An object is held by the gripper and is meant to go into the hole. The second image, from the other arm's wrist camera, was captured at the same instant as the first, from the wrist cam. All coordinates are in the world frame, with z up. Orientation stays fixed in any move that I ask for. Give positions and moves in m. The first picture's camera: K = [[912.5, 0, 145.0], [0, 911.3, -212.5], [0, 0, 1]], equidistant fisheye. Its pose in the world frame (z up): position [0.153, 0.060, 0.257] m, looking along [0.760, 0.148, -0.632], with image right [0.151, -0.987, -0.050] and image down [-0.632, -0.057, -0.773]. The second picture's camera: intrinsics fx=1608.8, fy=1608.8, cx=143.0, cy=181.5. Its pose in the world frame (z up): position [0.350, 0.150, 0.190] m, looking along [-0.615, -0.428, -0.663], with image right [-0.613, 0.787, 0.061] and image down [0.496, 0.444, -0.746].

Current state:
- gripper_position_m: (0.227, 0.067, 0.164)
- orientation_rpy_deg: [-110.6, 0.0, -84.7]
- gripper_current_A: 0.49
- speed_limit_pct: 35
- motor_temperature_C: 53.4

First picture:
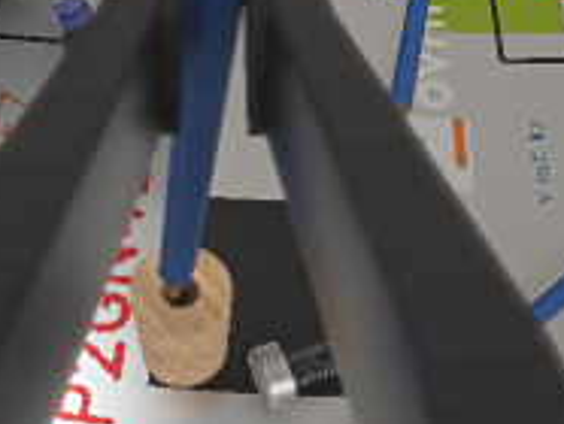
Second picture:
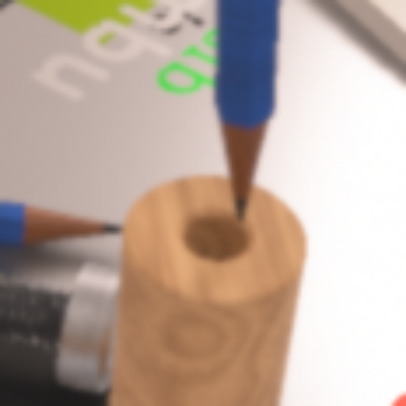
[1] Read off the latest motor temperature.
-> 53.4 C
